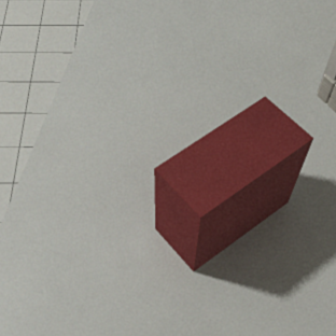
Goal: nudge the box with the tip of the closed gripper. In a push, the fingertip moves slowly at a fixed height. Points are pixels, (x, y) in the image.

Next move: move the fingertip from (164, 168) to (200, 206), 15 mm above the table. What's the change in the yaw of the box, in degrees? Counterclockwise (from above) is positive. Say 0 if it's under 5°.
18
